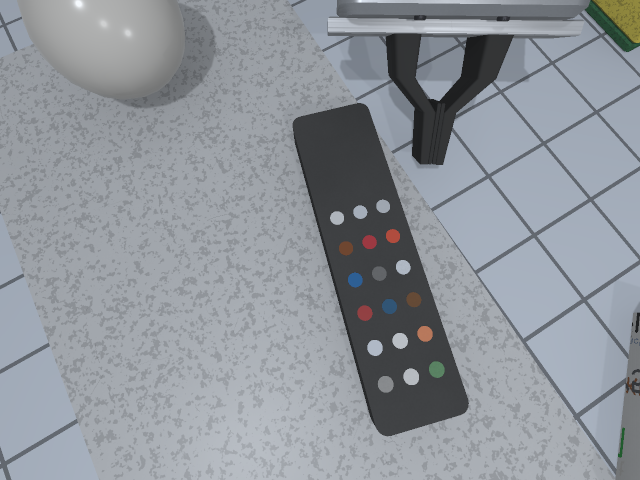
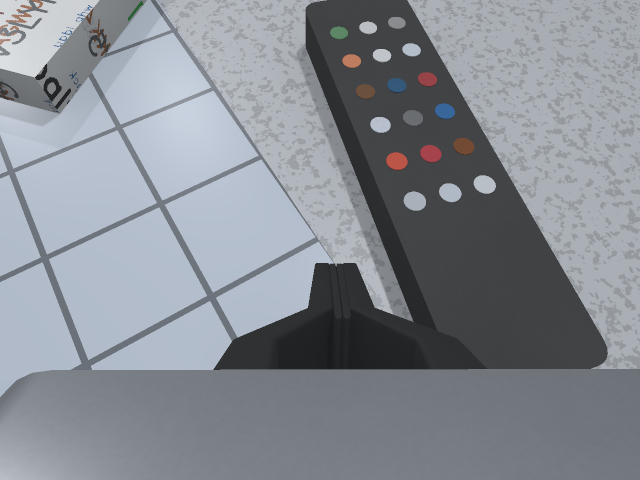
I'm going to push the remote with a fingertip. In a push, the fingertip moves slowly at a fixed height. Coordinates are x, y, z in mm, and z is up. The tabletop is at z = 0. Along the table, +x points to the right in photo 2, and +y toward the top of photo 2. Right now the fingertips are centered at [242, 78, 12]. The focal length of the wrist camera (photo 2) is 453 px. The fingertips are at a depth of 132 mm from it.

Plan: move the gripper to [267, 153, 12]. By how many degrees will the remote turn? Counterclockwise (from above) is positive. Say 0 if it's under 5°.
-6
